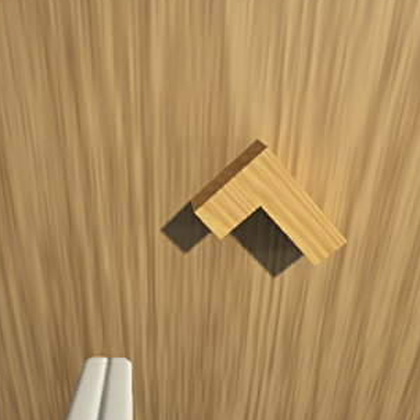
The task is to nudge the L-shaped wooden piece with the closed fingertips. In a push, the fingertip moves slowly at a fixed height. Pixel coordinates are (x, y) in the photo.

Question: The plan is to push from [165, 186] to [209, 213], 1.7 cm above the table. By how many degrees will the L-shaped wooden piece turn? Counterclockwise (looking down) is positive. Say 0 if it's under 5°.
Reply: 11
